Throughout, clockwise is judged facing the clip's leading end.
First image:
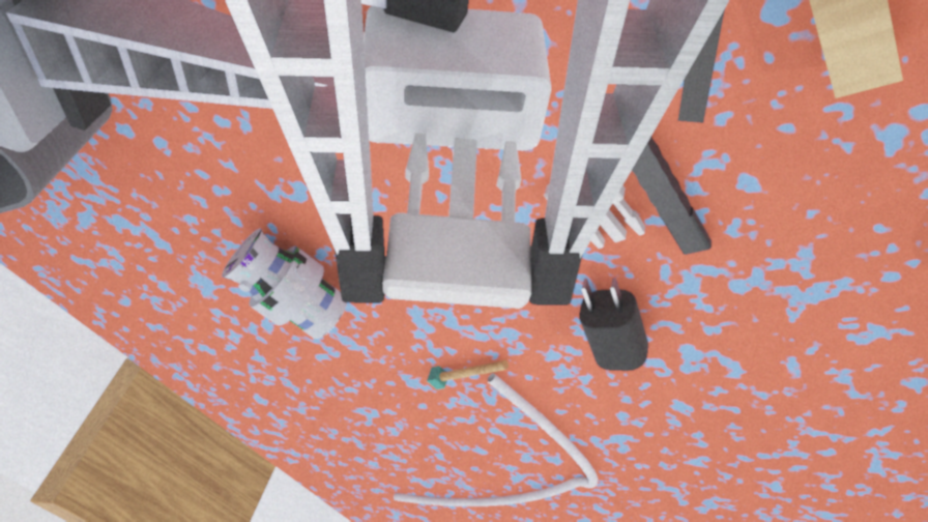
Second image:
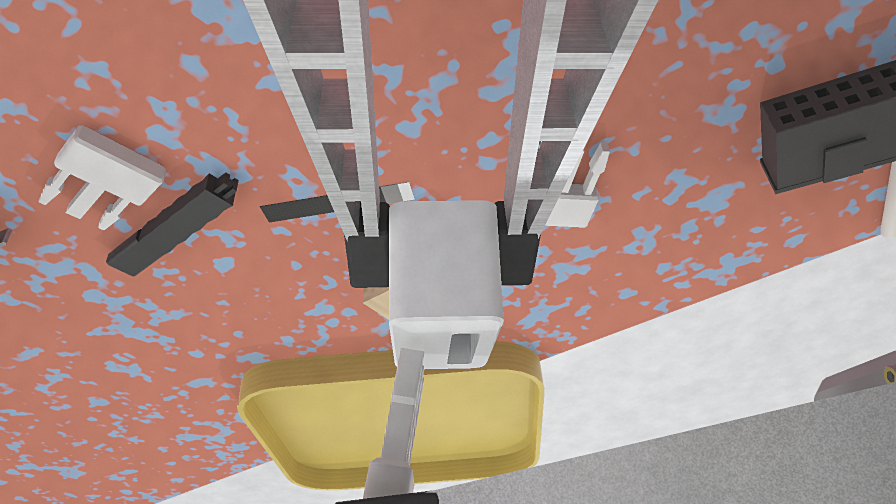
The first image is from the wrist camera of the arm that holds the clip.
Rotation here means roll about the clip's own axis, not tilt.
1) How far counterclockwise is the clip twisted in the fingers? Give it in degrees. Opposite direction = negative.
1.7
